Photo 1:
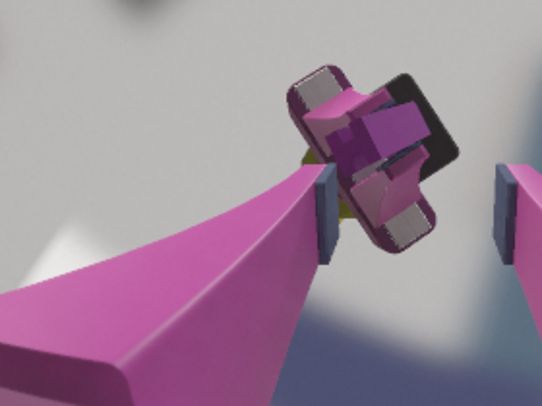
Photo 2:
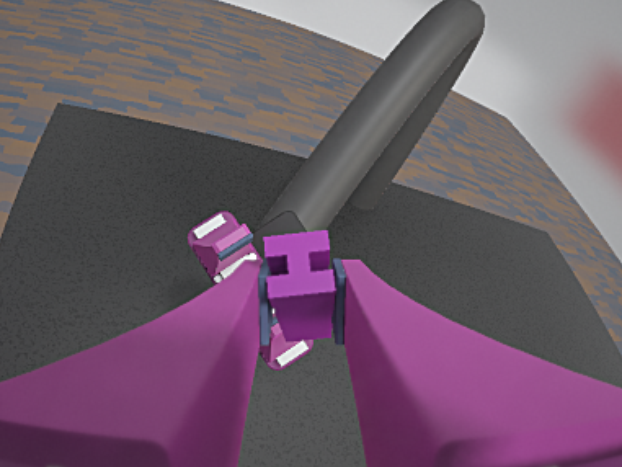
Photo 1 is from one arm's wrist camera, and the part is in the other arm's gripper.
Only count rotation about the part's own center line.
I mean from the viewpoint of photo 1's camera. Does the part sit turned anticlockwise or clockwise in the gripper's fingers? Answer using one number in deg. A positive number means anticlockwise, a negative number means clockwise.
-6
